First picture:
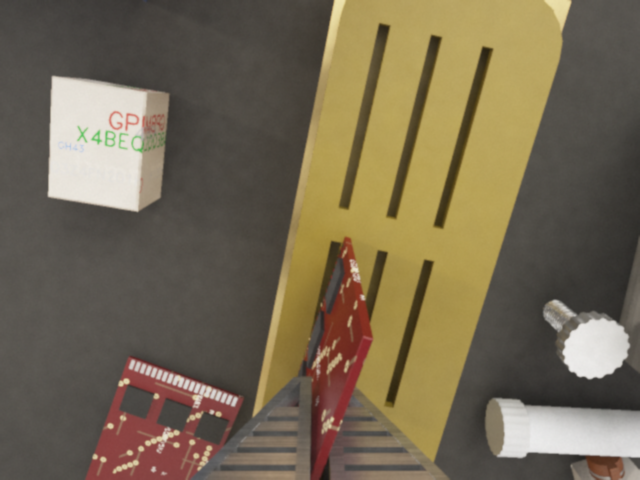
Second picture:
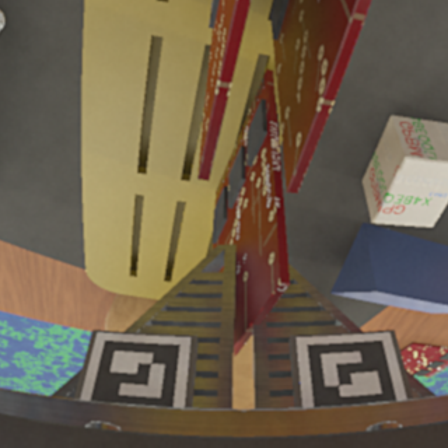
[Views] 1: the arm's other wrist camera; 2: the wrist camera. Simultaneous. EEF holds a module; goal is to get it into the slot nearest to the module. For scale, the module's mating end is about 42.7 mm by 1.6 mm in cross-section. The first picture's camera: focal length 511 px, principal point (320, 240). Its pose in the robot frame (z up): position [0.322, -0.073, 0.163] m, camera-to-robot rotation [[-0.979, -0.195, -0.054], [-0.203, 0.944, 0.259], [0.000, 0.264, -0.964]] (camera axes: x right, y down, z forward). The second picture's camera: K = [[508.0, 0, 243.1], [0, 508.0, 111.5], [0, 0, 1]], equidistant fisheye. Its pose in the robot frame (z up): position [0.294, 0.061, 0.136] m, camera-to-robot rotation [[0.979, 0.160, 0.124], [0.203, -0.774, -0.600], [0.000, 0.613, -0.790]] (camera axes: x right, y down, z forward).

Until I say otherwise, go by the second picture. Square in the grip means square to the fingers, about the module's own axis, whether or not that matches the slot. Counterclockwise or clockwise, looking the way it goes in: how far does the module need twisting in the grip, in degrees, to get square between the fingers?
counterclockwise, 17.8 degrees
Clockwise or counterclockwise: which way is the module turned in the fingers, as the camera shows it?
clockwise
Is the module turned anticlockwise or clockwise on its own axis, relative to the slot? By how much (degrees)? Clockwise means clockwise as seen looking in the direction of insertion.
6.1° clockwise
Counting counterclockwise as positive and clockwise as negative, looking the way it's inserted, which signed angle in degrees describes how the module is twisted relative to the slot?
-6.1°
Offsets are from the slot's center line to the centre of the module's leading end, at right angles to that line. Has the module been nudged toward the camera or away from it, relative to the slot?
Away from it
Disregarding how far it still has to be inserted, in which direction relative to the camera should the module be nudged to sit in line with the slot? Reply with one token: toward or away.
toward
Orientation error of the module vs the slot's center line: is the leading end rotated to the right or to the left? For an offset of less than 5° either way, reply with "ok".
ok
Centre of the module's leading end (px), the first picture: (321, 311)
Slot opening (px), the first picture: (318, 319)
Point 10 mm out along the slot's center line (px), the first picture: (318, 336)
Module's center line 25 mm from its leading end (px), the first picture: (322, 357)
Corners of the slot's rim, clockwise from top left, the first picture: (331, 240), (341, 242), (307, 392), (297, 390)
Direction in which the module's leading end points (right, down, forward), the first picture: [0.00, -0.26, 0.96]
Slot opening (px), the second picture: (244, 127)
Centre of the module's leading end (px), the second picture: (241, 136)
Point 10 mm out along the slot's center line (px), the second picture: (244, 155)
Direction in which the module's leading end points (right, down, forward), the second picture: [0.00, -0.61, 0.79]
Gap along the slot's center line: 0 mm
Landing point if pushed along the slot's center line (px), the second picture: (241, 135)
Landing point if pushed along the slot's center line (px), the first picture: (321, 310)
